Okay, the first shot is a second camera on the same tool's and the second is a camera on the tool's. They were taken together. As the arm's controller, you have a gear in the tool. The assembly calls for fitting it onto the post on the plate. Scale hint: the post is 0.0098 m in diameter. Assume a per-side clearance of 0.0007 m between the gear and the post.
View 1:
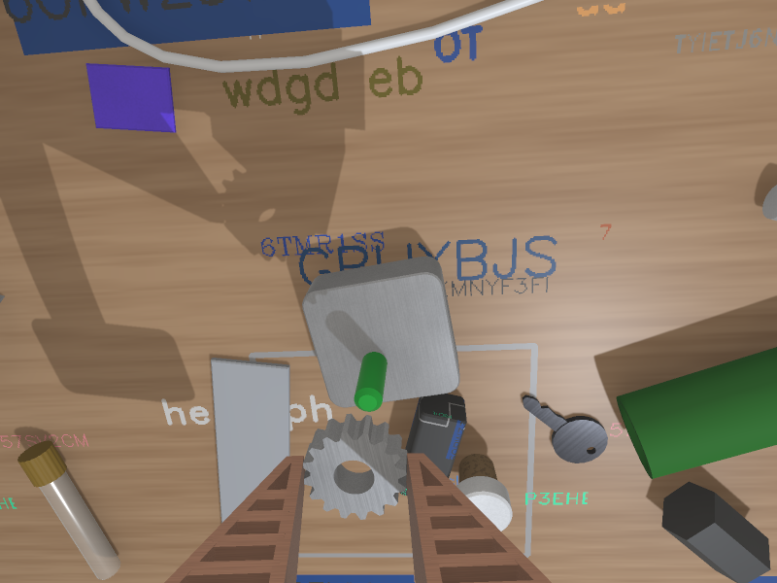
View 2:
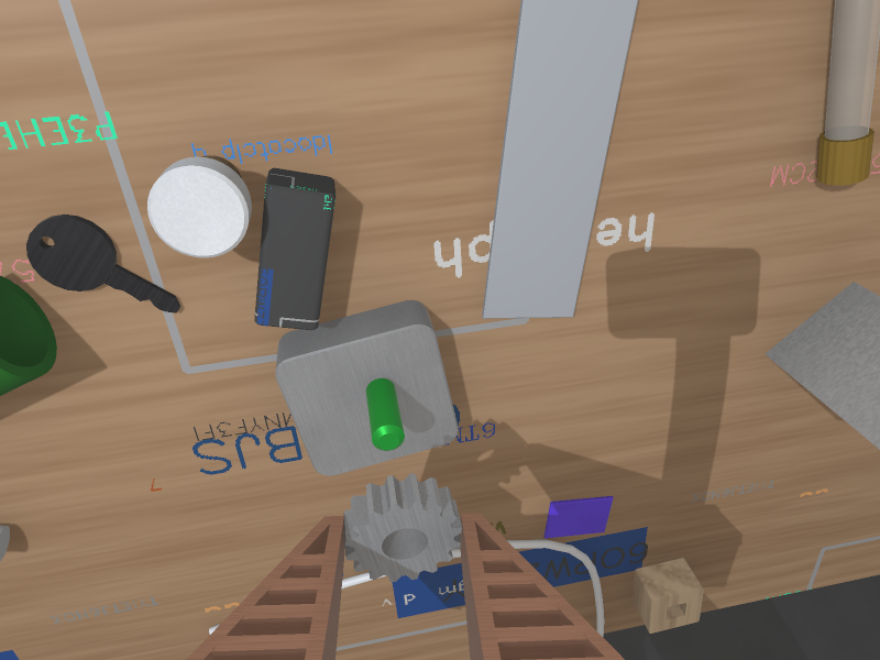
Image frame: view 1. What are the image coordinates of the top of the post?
(367, 402)
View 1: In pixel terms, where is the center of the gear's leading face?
(357, 456)
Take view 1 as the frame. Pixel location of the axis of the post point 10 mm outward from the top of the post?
(364, 420)
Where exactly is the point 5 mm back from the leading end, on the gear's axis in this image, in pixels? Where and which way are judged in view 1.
(355, 467)
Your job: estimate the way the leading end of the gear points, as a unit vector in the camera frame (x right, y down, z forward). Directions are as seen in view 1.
[0.06, -0.34, 0.94]
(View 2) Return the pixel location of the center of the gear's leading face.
(400, 514)
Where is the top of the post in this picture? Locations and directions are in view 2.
(388, 441)
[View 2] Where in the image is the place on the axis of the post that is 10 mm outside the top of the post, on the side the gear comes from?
(392, 464)
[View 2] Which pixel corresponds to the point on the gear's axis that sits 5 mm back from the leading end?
(402, 530)
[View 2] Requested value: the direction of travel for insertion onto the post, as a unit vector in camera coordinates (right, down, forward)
[-0.17, -0.49, 0.86]
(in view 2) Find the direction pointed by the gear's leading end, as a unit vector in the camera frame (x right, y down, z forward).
[-0.17, -0.53, 0.83]
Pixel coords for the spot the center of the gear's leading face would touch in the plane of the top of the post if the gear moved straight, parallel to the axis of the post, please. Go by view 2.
(389, 443)
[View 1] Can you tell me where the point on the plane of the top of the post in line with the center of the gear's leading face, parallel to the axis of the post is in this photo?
(367, 401)
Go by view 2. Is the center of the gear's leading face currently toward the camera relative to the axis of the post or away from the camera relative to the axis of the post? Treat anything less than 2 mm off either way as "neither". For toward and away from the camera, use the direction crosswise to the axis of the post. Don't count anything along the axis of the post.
neither
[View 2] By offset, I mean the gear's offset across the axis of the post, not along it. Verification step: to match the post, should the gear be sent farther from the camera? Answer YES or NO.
NO
